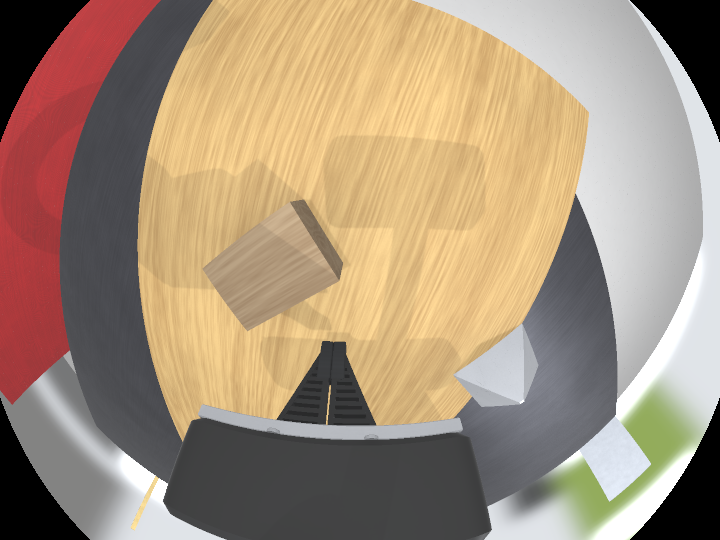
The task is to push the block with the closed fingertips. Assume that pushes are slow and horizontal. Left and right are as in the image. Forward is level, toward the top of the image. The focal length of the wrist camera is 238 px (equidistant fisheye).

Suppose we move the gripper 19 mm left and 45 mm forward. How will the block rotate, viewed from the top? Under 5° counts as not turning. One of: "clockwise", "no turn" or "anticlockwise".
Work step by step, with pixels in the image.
The push goes from (334, 345) to (289, 263).
In the image, it goes mostly up.
The center of mass is at (272, 265).
The push's line passes right of the center of mass.
Pushing up, right of the center of mass, turns it counterclockwise.
Answer: anticlockwise

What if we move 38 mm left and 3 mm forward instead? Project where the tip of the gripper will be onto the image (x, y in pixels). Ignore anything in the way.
(265, 337)

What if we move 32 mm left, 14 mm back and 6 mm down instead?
(284, 356)

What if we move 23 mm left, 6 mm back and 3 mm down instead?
(295, 349)
